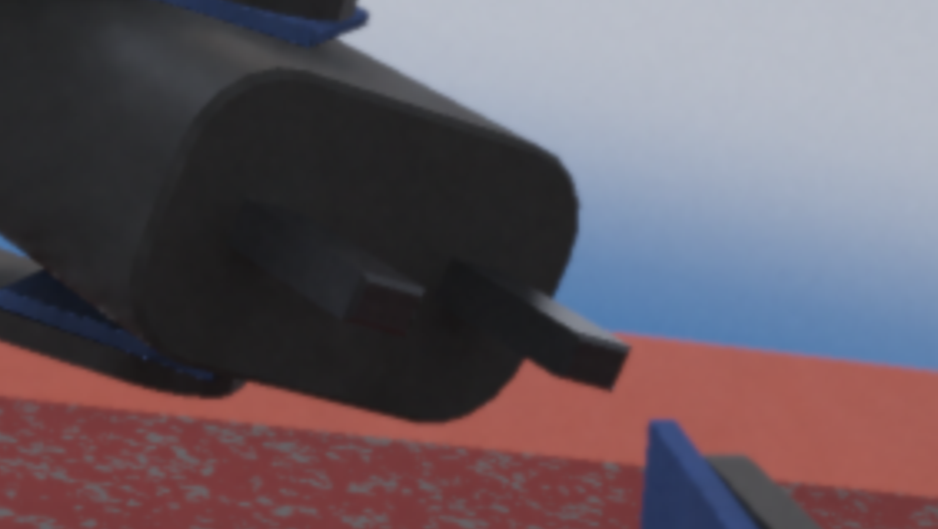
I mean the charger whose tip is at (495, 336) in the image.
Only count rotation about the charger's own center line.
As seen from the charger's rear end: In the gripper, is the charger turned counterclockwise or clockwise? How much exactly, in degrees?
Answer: 7.8° counterclockwise

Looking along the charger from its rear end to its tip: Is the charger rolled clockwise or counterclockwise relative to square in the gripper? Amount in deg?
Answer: 7.8° counterclockwise

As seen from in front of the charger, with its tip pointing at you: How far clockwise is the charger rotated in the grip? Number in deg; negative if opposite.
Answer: 7.8
